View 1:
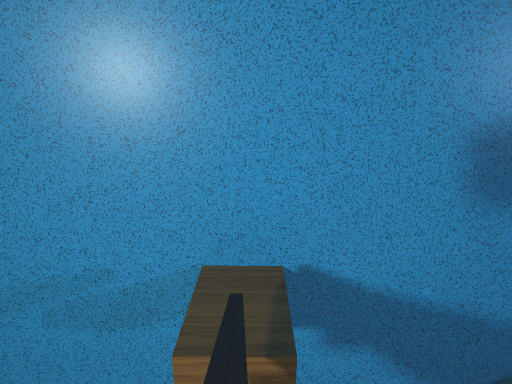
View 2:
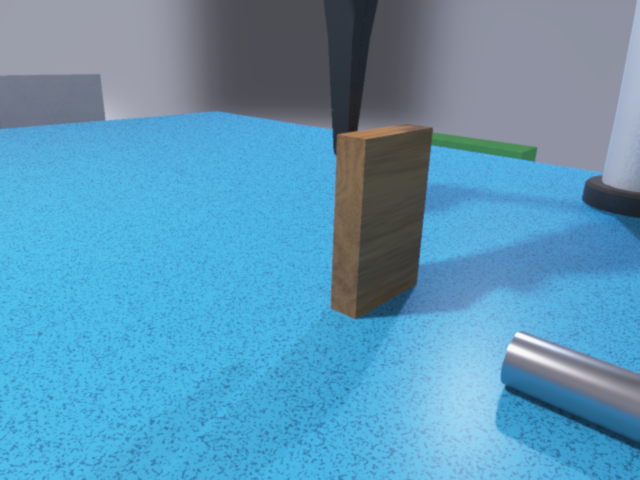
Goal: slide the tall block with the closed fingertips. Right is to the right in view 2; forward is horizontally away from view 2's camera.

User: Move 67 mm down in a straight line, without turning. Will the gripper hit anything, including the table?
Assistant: No.
